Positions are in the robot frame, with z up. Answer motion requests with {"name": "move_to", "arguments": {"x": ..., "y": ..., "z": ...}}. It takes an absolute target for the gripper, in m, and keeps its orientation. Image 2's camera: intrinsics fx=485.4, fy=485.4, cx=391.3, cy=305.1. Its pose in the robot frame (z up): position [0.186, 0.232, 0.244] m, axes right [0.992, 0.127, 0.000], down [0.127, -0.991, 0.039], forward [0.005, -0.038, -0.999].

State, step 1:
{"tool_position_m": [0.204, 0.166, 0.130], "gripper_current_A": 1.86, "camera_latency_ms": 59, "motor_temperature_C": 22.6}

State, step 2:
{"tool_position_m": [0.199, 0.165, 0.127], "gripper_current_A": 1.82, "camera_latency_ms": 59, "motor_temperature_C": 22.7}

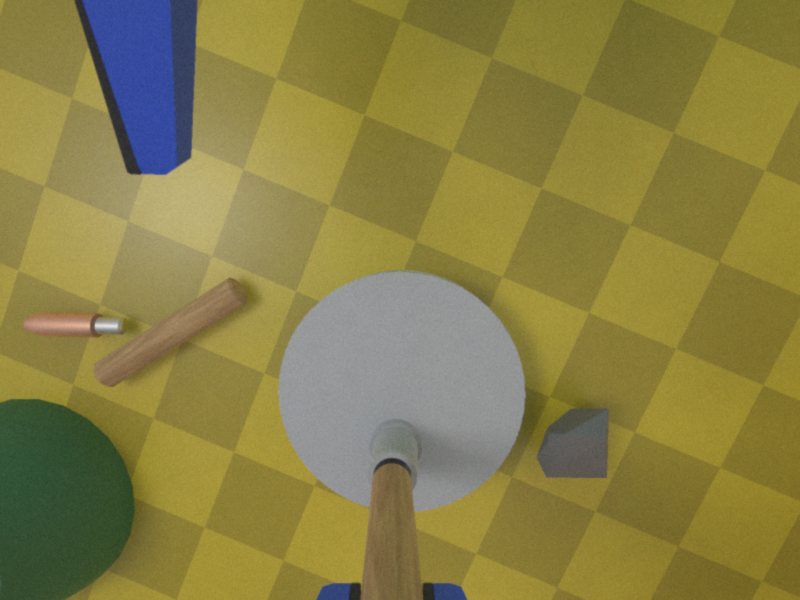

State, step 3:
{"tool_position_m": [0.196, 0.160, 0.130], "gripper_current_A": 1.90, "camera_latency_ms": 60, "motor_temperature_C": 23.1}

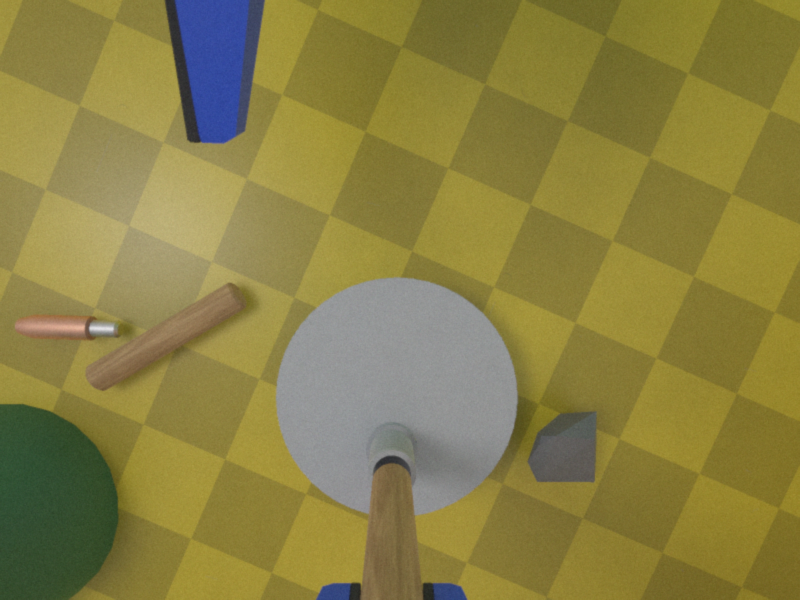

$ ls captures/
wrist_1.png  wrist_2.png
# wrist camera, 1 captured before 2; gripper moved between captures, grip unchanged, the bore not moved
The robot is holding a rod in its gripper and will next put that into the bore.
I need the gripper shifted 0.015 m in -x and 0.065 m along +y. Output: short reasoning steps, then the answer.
Now at [0.196, 0.160, 0.130]
Move by [-0.015, 0.065, 0.000]
x: 0.196 - 0.015 = 0.181
y: 0.160 + 0.065 = 0.225
z: 0.130 + 0.000 = 0.130
Final answer: {"name": "move_to", "arguments": {"x": 0.181, "y": 0.225, "z": 0.130}}
